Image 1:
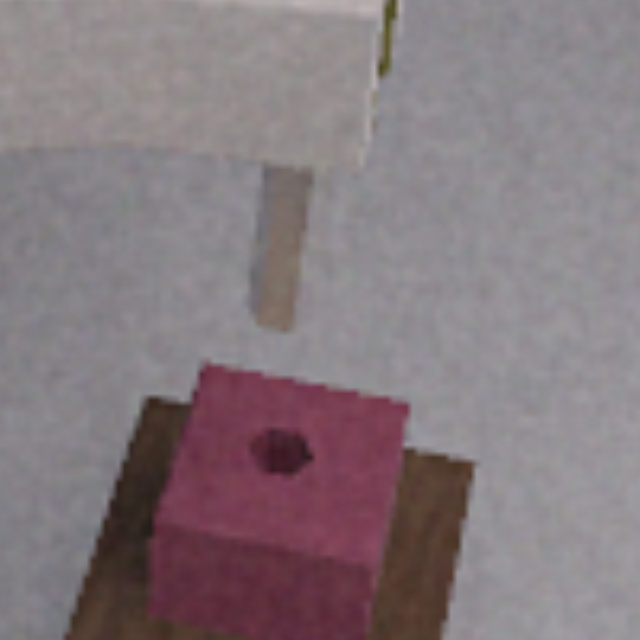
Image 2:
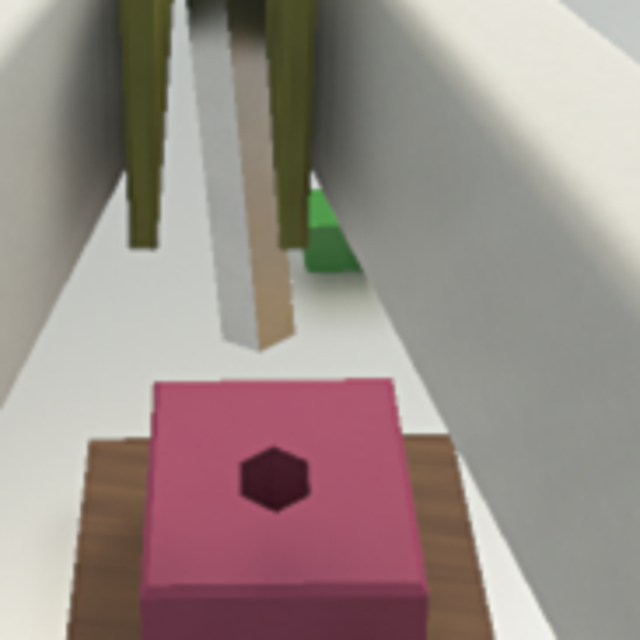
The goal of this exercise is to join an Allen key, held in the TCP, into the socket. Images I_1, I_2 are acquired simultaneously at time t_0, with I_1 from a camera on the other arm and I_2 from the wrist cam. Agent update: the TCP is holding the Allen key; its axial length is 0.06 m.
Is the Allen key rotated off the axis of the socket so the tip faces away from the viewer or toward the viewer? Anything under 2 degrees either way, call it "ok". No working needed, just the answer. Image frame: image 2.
ok
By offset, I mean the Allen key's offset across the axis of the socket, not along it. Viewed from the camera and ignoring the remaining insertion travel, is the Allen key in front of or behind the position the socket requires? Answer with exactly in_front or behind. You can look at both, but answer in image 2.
in_front
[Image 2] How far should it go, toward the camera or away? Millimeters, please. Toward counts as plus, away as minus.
-1.7 mm
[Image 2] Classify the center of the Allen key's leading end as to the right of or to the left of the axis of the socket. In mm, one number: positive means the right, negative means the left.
-1.4
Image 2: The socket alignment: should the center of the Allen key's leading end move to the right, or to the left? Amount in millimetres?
1.4 mm right
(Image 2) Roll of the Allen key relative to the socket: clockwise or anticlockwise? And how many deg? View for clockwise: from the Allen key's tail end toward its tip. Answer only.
0 degrees
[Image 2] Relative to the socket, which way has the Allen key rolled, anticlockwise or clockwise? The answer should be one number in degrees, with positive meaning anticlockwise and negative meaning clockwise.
0
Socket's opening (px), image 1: (280,451)
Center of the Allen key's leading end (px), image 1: (279,314)
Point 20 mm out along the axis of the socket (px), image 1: (292,325)
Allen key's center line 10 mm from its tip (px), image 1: (289,242)
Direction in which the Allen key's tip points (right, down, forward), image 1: [-0.05, 0.78, 0.62]
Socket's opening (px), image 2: (274,478)
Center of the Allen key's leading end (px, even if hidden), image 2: (258,326)
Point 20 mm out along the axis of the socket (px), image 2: (274,310)
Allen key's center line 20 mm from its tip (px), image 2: (239,131)
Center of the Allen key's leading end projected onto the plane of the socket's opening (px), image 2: (260,493)
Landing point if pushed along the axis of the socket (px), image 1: (267,439)
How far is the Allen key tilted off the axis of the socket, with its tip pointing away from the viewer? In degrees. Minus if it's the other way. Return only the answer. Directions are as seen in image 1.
-4
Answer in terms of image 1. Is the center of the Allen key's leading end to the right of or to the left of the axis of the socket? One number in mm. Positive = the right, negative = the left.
-1.5
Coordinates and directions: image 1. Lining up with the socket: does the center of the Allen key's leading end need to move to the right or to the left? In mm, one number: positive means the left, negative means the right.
-1.5
